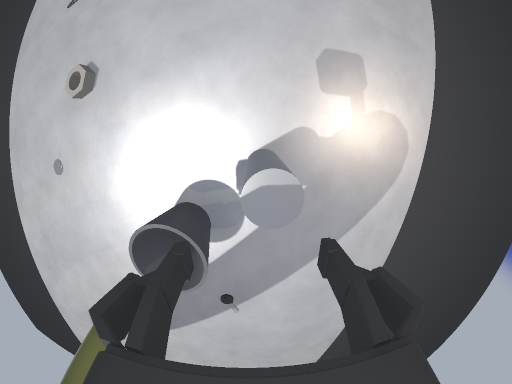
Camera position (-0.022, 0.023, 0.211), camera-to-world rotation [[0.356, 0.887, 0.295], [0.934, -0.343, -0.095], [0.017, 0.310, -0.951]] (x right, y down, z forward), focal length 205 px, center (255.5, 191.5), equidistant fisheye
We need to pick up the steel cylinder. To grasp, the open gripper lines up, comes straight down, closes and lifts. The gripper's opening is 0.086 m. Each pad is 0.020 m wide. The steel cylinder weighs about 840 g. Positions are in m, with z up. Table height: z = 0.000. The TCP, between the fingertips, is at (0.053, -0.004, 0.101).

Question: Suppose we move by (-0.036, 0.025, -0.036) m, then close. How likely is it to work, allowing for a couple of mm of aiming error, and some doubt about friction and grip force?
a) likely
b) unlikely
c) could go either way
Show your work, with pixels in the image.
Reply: Open fingertips: (211, 180) and (324, 178)
Their height above the table: 0.065 m
Way in: clear.
The fingers overlap it by 0.038 m from their tips.
Width at the pads: 0.036 m
Once gripped, the pads press on it head-on.
Weight: about 840 g
Center of mass: (266, 178), 0.003 m horizontally from the middle of where it's gripped
The pads can hold that.
Answer: a

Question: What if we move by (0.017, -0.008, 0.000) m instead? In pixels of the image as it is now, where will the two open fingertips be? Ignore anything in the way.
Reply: (194, 275) and (313, 272)

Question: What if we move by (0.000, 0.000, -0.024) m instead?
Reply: (199, 237) and (310, 234)

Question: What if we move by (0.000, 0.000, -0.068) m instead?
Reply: (209, 214) and (298, 212)

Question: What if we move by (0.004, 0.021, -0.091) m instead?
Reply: (233, 202) and (313, 200)
